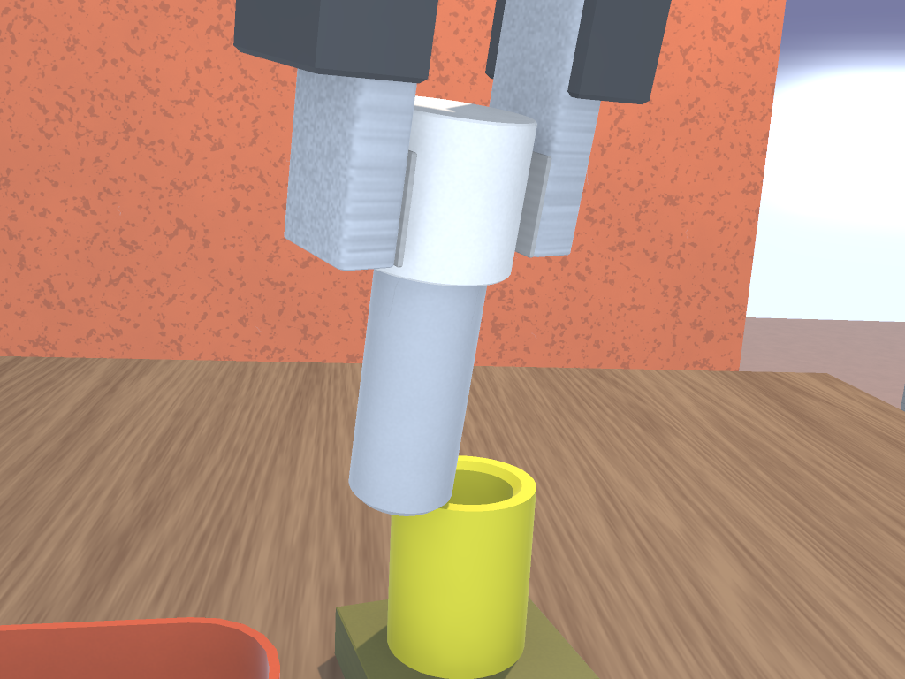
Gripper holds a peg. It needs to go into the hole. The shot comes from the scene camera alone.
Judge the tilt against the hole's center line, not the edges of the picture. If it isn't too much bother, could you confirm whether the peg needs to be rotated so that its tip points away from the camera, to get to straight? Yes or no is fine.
No
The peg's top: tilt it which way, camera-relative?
Away from the camera.
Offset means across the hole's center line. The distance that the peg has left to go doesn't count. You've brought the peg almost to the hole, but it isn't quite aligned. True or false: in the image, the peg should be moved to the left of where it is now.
False
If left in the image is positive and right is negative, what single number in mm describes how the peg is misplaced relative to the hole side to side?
+16 mm
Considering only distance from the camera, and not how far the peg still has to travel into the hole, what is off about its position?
It is too close to the camera
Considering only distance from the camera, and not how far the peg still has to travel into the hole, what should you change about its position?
Move it farther from the camera
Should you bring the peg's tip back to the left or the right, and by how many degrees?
The right, 6°
